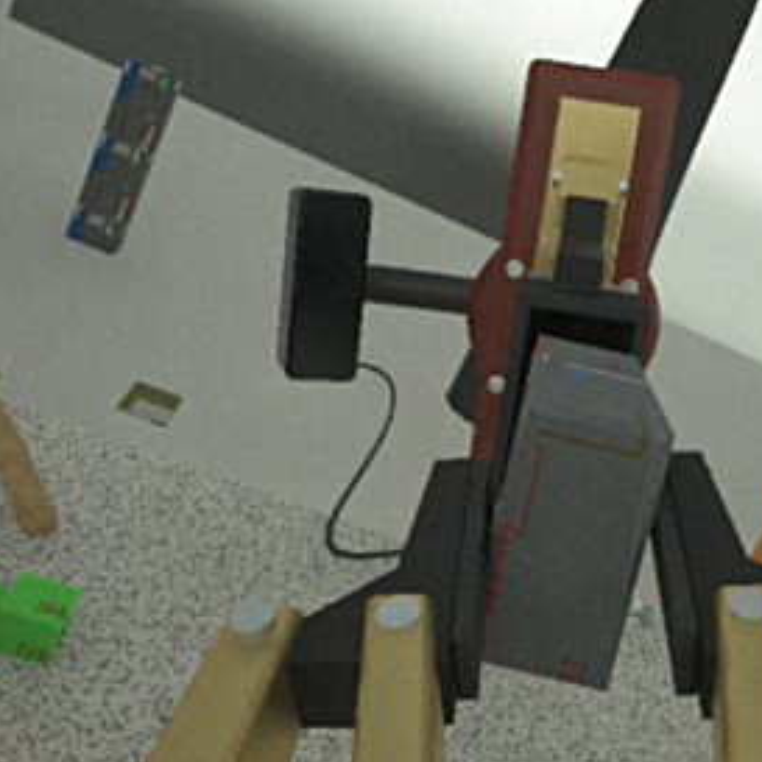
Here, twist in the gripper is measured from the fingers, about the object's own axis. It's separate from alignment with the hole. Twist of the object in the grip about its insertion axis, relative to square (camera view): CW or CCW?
CW

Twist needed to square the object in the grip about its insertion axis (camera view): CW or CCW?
CCW

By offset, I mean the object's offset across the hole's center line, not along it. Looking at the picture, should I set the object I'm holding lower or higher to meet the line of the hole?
higher

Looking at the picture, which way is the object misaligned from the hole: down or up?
Down

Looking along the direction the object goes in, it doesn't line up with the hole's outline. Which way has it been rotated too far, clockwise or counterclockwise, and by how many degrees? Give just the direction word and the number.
clockwise 4

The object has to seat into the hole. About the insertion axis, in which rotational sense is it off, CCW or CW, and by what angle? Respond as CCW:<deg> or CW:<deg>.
CW:4

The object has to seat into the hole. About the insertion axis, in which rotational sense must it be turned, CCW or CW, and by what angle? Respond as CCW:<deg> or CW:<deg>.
CCW:4
